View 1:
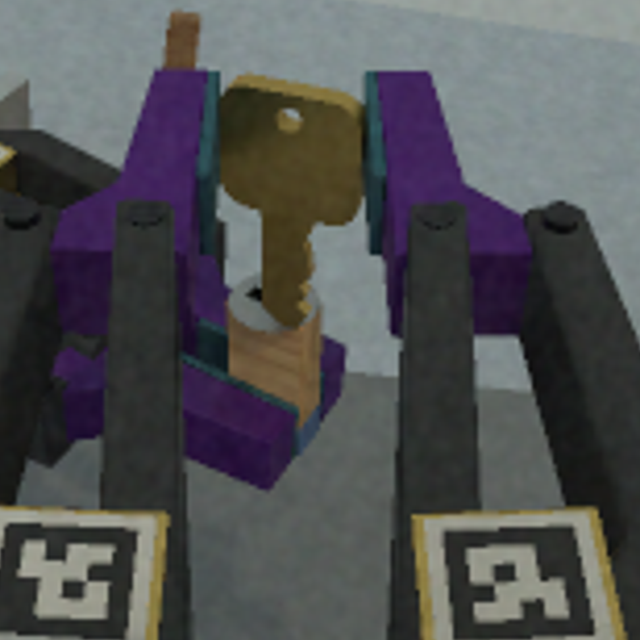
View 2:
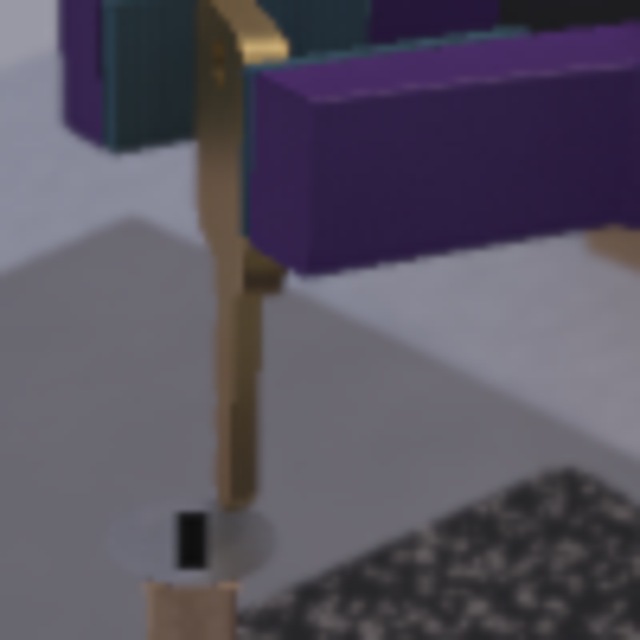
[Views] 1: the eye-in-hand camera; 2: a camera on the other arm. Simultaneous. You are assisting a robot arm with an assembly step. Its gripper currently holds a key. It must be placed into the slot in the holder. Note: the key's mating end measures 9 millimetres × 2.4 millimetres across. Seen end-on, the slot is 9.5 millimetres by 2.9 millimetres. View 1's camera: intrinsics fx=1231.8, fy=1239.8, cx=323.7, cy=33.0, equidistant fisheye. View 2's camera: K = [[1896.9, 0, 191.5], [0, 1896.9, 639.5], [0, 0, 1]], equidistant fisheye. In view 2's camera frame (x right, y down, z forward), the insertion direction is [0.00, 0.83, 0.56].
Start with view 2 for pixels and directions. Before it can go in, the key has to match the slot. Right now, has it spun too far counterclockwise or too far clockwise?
counterclockwise

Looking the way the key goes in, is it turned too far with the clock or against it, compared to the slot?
Against it

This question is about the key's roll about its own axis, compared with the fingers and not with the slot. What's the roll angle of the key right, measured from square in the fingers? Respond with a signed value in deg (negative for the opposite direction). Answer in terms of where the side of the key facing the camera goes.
-19

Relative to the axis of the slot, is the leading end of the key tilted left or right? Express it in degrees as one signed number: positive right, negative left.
0

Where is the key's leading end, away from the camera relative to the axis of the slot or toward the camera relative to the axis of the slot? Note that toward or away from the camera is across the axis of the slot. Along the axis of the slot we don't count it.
Away

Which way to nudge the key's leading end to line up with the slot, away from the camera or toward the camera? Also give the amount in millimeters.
5.2 mm toward

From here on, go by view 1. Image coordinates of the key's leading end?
[290, 321]

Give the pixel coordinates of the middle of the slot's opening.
[274, 301]

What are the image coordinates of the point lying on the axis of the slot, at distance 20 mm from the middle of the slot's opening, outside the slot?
[273, 204]

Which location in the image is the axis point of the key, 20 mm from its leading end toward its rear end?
[291, 224]

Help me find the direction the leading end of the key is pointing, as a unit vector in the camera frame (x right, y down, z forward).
[-0.02, 0.87, 0.50]

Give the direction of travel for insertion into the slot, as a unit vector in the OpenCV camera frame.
[-0.02, 0.87, 0.49]

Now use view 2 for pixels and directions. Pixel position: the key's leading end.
[233, 503]

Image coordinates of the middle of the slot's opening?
[191, 539]

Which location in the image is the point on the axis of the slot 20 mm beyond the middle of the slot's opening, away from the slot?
[191, 326]

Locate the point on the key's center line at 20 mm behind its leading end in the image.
[236, 293]

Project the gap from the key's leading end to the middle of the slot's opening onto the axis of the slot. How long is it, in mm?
0.6 mm

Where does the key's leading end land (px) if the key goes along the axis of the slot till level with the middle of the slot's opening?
[232, 509]

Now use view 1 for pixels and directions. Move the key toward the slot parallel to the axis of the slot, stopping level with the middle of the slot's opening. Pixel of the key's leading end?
[290, 324]

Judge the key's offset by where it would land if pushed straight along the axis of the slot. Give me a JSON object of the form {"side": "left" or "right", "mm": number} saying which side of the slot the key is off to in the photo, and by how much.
{"side": "right", "mm": 2.7}

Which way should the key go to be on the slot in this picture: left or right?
left
